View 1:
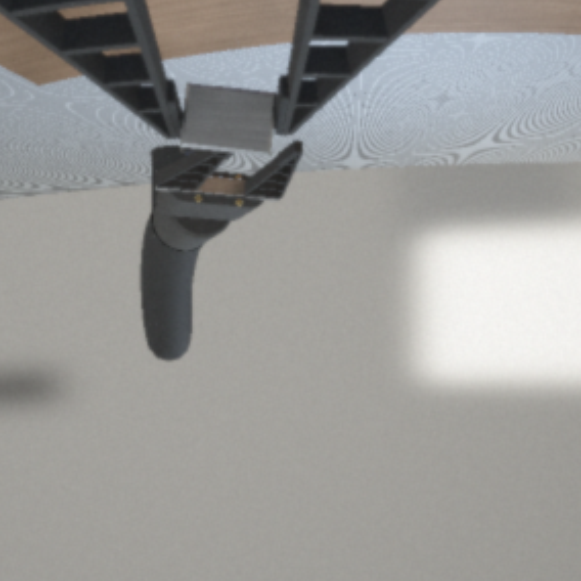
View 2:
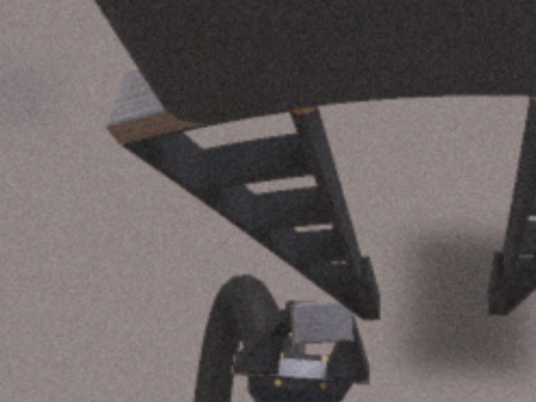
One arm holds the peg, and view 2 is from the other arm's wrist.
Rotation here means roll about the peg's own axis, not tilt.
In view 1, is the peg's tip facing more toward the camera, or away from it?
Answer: away
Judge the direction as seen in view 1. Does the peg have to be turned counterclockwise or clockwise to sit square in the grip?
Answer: counterclockwise
